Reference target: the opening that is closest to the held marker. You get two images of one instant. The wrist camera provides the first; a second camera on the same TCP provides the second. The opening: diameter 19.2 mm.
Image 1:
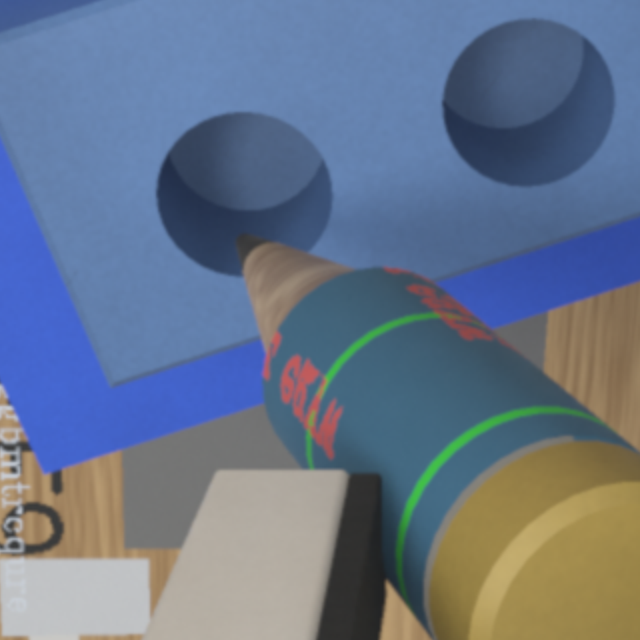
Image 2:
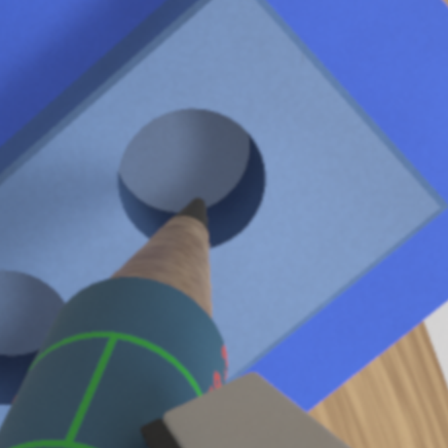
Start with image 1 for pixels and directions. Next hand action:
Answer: Tilt the held marker's back end 15° to the left and 5° further from the camera, pivoting on its leading end. Then push it straight in.
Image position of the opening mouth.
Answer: [245, 196]
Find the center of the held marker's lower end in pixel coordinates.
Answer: [244, 242]
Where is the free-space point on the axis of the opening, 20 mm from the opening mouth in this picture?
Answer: [243, 261]
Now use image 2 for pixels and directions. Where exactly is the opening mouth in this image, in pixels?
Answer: [191, 180]
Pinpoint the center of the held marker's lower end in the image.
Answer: [198, 204]
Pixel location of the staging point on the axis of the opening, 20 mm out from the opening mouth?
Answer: [202, 215]
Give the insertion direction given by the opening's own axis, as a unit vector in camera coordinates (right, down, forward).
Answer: [0.11, -0.23, 0.97]
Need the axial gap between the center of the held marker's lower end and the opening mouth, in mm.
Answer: 14 mm
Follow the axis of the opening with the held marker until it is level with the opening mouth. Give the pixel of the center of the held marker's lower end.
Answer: [190, 180]
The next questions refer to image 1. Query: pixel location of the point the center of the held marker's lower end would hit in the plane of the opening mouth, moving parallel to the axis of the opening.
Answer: [245, 196]
